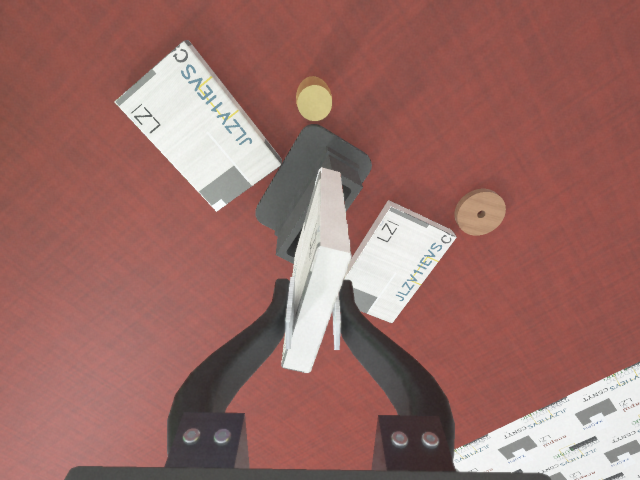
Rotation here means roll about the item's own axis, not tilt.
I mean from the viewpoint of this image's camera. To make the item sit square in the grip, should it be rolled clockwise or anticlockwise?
anticlockwise
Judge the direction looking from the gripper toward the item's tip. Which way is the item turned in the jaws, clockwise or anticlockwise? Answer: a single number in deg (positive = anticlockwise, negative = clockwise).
-14
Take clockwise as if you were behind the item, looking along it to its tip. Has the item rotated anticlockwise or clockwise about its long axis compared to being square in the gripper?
clockwise
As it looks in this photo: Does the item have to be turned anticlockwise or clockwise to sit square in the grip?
anticlockwise
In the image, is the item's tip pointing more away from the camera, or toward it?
away
